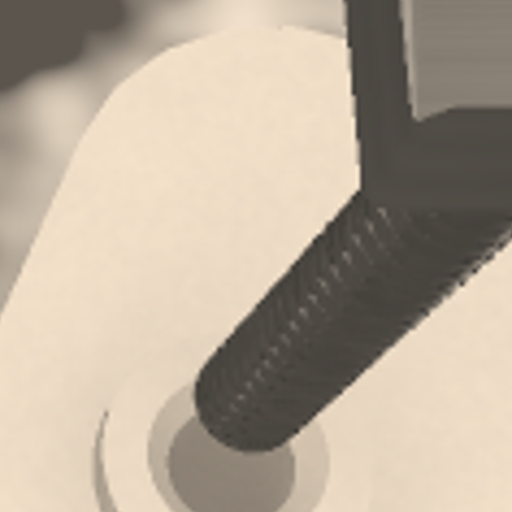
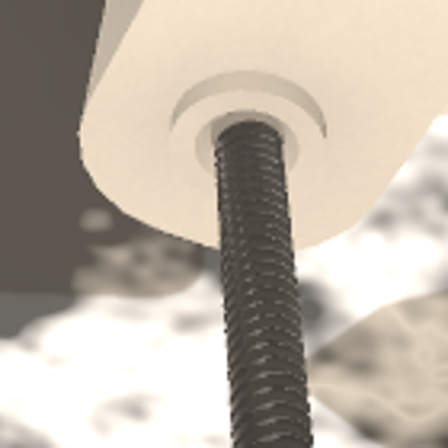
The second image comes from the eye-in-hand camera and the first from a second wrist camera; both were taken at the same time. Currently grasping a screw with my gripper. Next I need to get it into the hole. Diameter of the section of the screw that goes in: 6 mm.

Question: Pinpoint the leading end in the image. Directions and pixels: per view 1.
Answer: [246, 401]
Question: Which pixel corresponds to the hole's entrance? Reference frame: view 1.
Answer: [238, 456]
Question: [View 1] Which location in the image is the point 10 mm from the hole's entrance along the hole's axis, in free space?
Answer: [295, 377]
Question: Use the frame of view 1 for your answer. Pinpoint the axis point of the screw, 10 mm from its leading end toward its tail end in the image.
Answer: [329, 318]
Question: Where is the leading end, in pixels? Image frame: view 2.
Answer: [248, 142]
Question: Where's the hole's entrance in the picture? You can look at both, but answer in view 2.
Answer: [246, 149]
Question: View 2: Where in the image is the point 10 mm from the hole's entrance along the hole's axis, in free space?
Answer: [240, 240]
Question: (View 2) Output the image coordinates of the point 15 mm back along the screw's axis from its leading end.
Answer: [260, 288]
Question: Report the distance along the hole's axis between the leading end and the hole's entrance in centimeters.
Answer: 0.16 cm
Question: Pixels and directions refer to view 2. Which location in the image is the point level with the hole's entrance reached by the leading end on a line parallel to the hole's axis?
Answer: [249, 129]
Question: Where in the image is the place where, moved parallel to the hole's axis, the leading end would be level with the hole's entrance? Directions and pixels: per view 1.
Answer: [238, 413]
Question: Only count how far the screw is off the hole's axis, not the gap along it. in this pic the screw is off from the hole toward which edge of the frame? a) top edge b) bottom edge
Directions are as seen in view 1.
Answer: a
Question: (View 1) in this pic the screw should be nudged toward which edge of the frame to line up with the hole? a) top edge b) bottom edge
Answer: b
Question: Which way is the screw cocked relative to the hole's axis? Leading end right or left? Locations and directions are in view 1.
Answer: left
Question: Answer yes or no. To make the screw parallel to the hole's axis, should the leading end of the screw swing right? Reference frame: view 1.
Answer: yes
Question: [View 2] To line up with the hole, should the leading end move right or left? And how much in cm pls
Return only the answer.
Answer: 0.01 cm left
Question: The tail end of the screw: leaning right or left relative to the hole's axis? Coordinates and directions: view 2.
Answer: right
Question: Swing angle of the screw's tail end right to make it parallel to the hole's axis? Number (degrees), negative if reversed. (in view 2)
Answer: -6
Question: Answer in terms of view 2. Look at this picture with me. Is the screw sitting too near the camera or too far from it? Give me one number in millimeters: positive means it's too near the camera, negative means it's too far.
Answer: +2.4 mm
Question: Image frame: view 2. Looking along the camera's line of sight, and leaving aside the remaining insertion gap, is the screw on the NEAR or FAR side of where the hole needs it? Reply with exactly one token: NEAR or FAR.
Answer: NEAR
